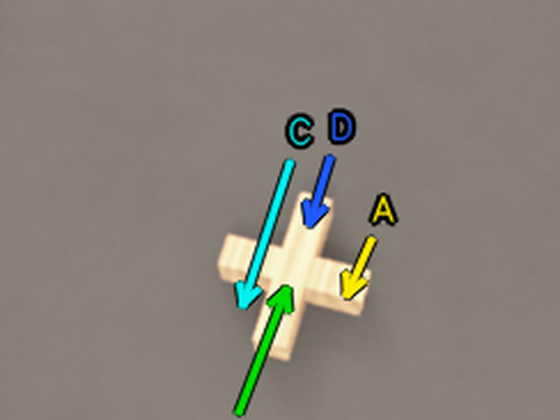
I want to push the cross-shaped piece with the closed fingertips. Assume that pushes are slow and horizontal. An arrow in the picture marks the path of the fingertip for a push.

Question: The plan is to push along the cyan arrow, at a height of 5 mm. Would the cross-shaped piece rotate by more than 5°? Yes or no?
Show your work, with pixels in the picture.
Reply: The push goes from (289, 162) to (243, 304).
In the picture, it goes mostly down.
The center of mass is at (294, 275).
The push's line passes left of the center of mass.
Pushing down, left of the center of mass, turns it counterclockwise.
Answer: Yes
